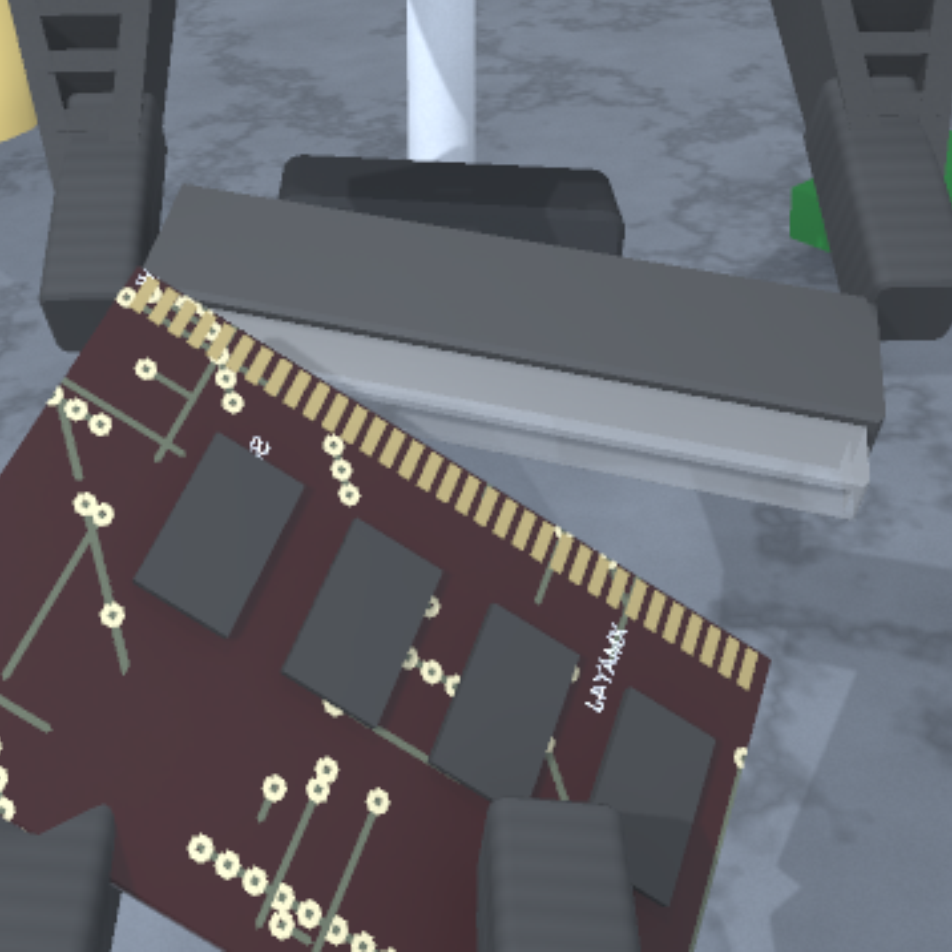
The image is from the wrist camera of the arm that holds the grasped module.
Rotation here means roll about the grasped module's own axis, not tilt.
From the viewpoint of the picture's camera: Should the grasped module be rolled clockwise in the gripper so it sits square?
no

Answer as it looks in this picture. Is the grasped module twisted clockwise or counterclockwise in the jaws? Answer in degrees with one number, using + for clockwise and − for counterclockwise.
+19

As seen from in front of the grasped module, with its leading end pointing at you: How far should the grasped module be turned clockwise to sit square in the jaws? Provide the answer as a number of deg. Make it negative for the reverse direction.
+19

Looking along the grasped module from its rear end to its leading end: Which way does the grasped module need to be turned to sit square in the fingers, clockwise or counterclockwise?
counterclockwise
